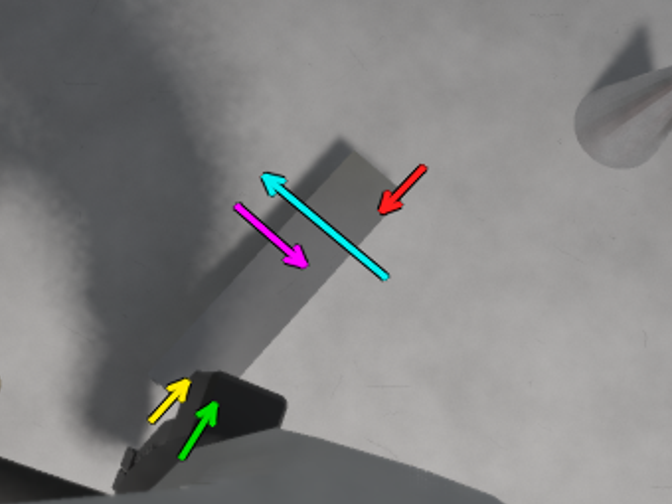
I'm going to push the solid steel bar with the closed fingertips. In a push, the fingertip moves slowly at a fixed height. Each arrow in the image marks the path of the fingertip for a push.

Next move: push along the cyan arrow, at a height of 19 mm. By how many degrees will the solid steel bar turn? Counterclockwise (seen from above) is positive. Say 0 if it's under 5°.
44
